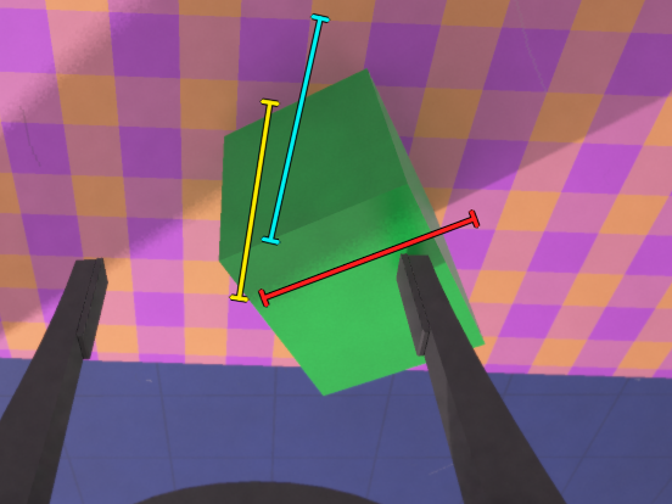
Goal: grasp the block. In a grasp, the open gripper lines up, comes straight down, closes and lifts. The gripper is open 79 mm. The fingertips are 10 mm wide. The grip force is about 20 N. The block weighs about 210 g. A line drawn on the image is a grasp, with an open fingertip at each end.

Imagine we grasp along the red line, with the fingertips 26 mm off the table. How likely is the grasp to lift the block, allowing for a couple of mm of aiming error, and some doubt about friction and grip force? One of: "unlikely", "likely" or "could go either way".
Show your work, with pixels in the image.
Open fingertips: (263, 298) and (474, 218)
Way in: clear.
The fingers overlap it by 38 mm from their tips.
Width at the pads: 53 mm
Once gripped, the pads press on it head-on.
Weight: about 210 g
Center of mass: (345, 232), 20 mm horizontally from the middle of where it's gripped
The pads can hold that.
Answer: likely
